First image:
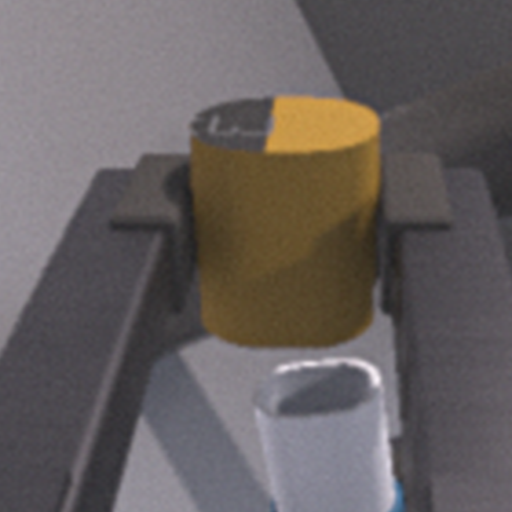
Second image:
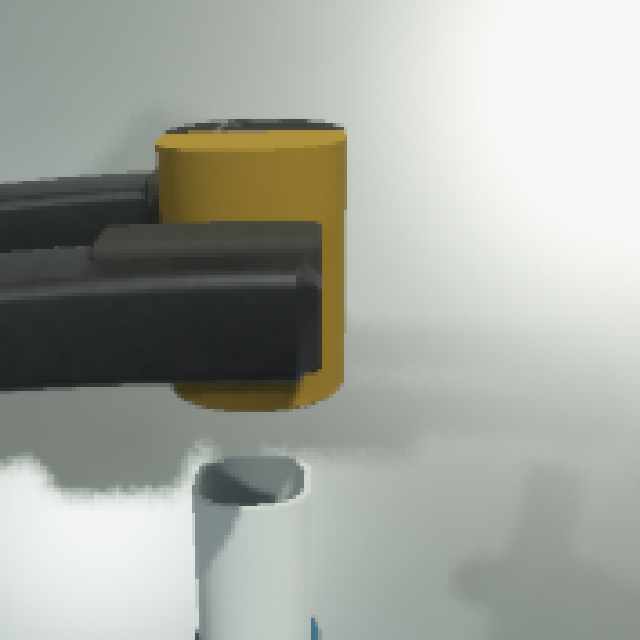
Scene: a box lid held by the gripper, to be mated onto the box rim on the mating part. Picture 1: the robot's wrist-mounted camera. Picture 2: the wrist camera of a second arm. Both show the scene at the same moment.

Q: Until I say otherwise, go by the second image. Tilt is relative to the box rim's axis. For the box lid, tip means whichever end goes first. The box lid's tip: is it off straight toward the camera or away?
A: Away, by 7°.
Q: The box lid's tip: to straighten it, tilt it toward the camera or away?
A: Toward, by 7°.
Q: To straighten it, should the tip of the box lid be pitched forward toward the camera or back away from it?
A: The tip should be pitched forward toward the camera.
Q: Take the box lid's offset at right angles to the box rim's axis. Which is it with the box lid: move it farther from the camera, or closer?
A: Move it closer to the camera, 2 mm.
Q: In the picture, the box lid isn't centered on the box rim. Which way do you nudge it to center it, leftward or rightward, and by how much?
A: Leftward, 1 mm
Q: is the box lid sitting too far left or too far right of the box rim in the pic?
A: too far right
